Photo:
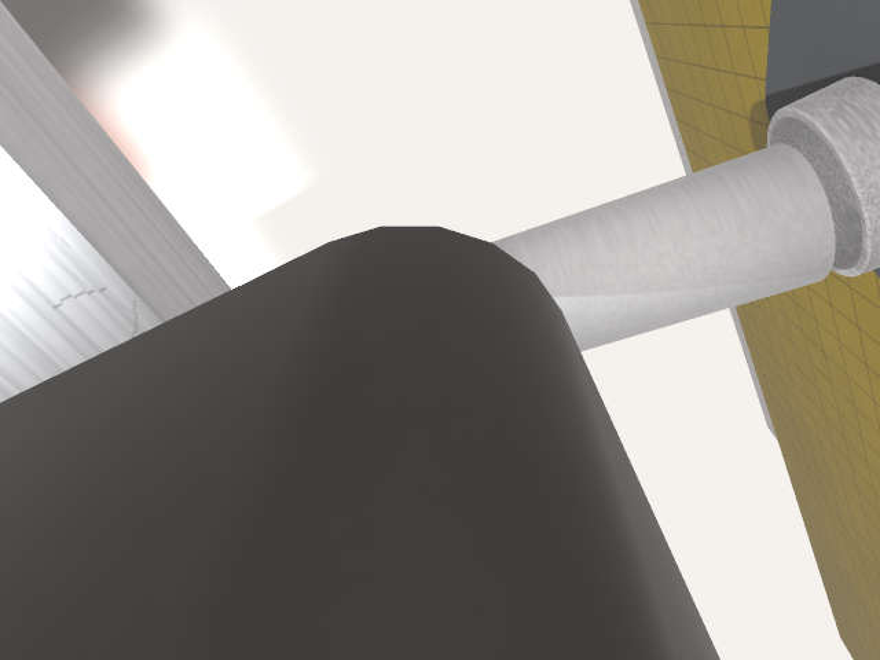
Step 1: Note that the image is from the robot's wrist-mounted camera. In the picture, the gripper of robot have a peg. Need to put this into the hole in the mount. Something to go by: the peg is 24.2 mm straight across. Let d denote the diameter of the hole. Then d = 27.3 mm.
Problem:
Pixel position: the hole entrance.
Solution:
(811, 194)
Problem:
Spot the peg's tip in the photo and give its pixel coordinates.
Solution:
(794, 214)
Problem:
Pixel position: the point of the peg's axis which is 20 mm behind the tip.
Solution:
(675, 252)
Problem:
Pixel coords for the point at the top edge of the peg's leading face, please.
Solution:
(772, 146)
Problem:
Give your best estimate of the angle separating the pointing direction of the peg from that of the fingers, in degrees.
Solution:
90
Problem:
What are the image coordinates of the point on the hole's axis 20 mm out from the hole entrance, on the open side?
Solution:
(692, 246)
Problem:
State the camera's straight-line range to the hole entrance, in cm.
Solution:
11.4 cm
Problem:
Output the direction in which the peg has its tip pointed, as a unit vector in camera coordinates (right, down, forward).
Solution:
[0.94, -0.30, -0.19]
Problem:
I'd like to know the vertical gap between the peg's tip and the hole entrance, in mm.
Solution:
3
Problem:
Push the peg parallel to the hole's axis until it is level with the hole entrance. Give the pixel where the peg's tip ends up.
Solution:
(813, 206)
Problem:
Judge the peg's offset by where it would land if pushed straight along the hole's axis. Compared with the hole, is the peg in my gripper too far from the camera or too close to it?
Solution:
It's too far from the camera.
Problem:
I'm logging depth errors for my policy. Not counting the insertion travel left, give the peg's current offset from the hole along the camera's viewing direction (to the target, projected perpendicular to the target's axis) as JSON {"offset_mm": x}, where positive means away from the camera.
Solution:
{"offset_mm": 1}
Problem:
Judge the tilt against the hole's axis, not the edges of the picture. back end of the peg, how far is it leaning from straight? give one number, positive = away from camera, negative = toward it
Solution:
-4°
